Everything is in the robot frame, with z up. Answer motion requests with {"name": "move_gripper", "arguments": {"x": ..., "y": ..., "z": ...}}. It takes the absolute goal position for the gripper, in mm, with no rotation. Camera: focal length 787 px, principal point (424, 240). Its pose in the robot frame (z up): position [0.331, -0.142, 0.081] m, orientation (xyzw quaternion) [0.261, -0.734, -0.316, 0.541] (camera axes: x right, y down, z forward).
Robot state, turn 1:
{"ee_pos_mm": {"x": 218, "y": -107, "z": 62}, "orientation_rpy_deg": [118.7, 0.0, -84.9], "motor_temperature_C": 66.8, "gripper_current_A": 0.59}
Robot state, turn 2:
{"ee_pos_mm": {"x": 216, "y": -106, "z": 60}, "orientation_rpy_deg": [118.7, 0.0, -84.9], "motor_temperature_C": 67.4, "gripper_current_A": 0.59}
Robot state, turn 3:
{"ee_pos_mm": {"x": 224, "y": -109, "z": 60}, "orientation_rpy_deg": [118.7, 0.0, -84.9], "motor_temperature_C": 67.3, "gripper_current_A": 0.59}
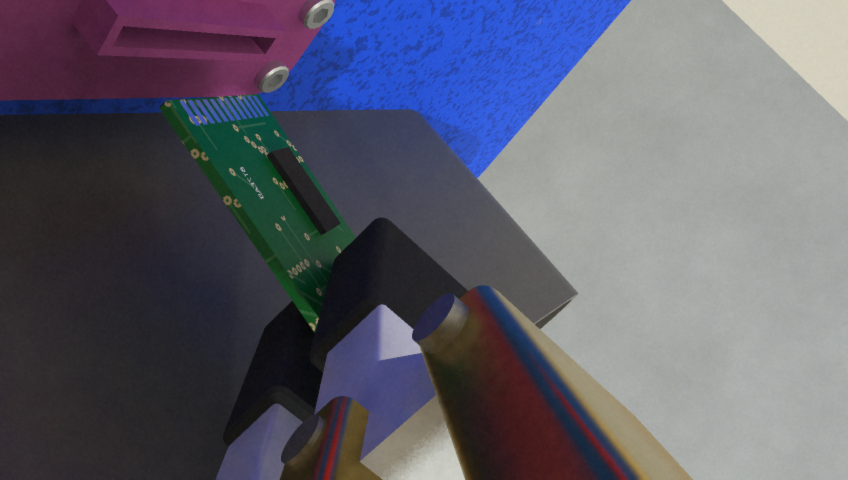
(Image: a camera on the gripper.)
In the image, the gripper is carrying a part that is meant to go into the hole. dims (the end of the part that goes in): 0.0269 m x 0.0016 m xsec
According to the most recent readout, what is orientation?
[118.7, 0.0, -84.9]

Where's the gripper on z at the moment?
60

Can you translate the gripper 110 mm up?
{"name": "move_gripper", "arguments": {"x": 224, "y": -109, "z": 170}}
